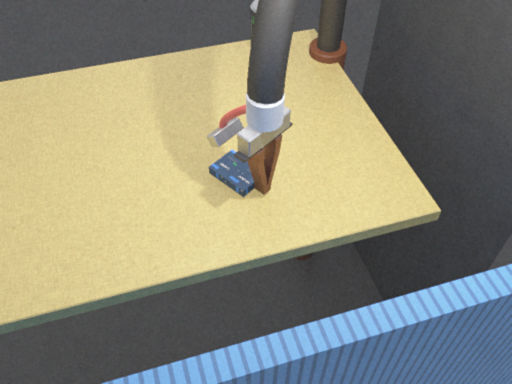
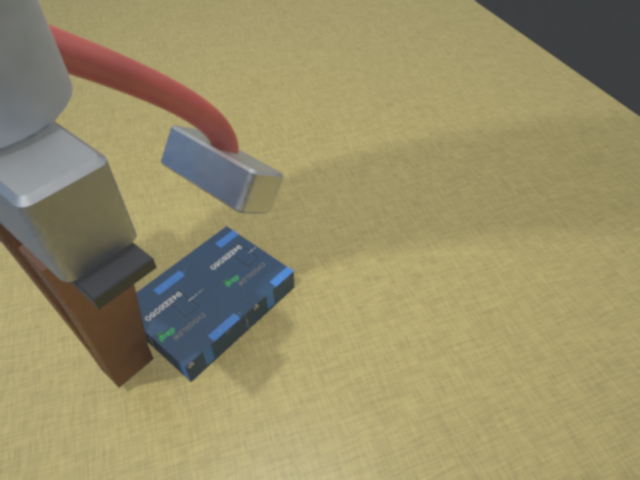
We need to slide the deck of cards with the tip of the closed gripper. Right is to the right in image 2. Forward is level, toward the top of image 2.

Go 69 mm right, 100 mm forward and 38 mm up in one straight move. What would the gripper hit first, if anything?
The deck of cards
